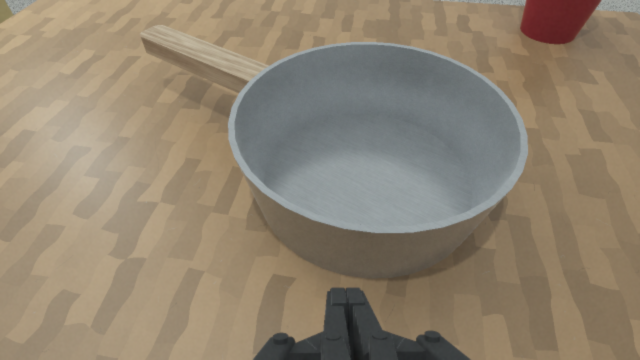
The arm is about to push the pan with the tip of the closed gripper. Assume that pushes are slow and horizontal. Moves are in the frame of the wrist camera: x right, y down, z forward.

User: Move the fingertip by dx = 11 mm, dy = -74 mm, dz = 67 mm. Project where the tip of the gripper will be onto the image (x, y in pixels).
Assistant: [356, 151]

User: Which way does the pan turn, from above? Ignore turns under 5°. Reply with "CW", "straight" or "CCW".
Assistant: straight

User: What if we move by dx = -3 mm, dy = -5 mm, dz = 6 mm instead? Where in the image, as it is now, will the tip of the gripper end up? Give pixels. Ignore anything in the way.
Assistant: [337, 302]

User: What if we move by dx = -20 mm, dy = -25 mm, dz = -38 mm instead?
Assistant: [289, 282]

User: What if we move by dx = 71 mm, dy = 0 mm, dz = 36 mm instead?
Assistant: [479, 292]
